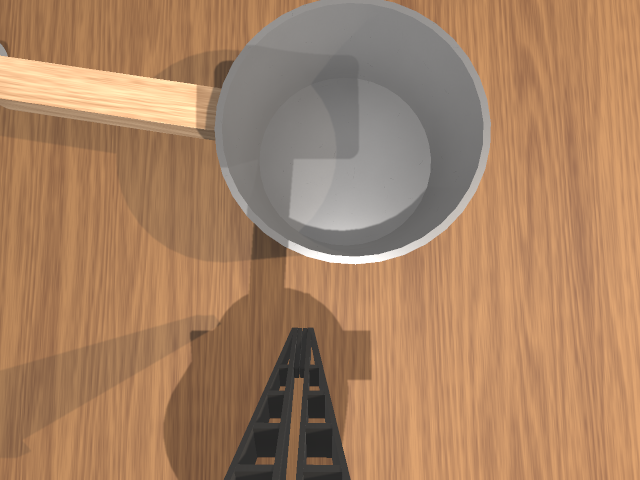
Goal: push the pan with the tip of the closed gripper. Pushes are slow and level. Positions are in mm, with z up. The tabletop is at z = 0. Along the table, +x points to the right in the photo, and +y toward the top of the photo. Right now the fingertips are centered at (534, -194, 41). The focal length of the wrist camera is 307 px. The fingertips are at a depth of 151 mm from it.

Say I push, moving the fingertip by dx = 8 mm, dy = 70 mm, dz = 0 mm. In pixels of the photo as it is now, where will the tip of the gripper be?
(319, 192)

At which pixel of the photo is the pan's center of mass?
(330, 148)

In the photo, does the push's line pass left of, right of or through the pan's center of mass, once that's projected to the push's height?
Through it

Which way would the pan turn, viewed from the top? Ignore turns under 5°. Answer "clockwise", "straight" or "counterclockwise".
straight
